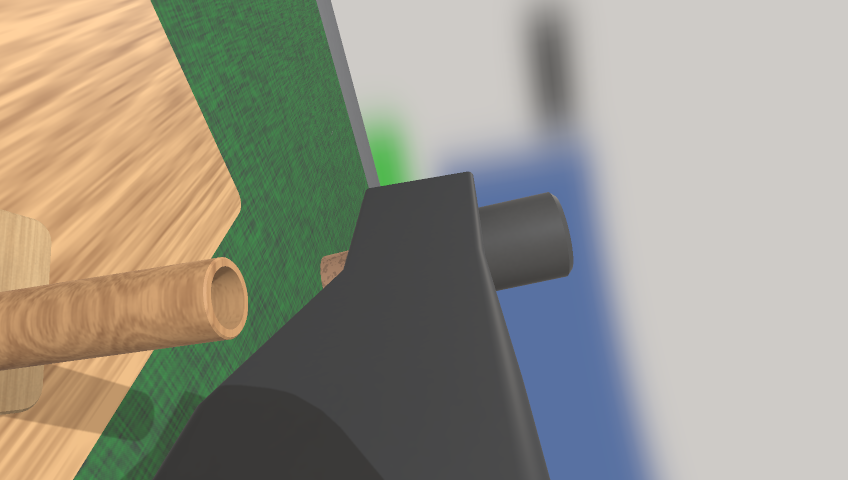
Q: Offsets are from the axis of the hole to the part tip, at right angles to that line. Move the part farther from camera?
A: No

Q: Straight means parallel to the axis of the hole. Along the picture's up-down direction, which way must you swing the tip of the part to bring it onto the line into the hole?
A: Upward

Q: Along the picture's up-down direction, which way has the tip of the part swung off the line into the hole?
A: Downward

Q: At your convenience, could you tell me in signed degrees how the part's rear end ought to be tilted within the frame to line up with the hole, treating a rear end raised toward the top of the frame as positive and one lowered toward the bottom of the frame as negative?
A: -3.6°

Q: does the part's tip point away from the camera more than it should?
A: no
